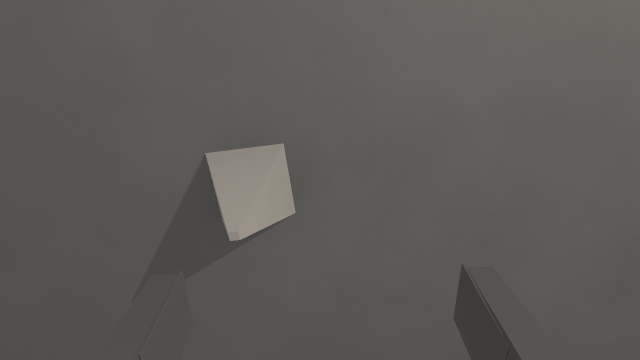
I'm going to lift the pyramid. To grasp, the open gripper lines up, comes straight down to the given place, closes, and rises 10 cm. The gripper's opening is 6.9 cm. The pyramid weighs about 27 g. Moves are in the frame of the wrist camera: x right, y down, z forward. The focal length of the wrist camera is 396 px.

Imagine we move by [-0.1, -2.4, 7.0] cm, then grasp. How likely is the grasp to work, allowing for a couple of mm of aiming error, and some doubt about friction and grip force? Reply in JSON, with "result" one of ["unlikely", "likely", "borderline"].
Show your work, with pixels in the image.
Open fingertips: [239, 193] and [398, 190]
Their height above the table: 3.4 cm
Way in: a finger hits the pyramid at [234, 229].
Answer: {"result": "unlikely"}

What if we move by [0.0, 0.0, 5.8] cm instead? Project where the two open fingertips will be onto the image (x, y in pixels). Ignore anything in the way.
[235, 255] and [407, 251]

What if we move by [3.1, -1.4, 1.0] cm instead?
[308, 237] and [553, 231]

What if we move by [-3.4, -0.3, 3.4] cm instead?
[123, 260] and [324, 255]
